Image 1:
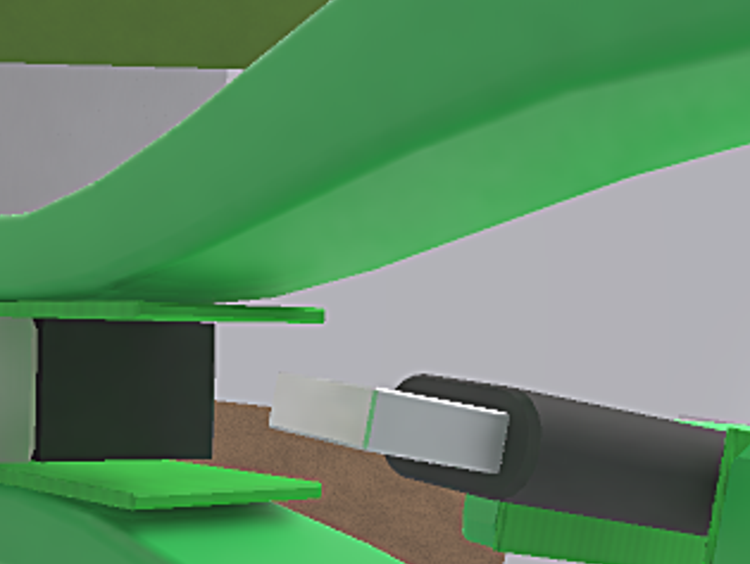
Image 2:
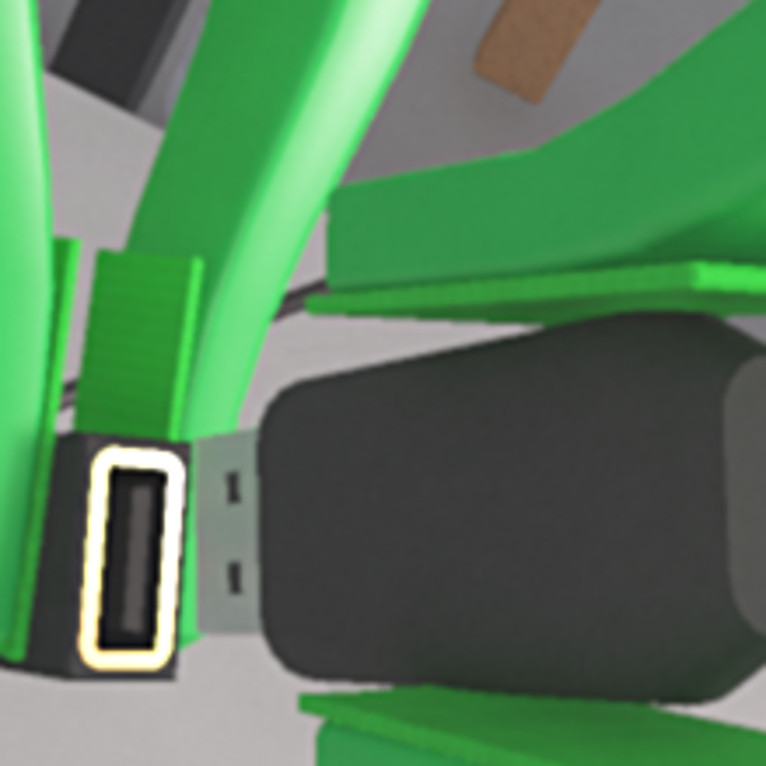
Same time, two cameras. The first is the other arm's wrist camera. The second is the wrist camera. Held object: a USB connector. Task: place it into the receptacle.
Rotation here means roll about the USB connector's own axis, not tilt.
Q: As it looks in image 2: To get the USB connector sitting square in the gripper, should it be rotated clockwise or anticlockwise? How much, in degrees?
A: 0°
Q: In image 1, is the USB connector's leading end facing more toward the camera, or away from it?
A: Toward
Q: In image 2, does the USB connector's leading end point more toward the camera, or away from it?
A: Away
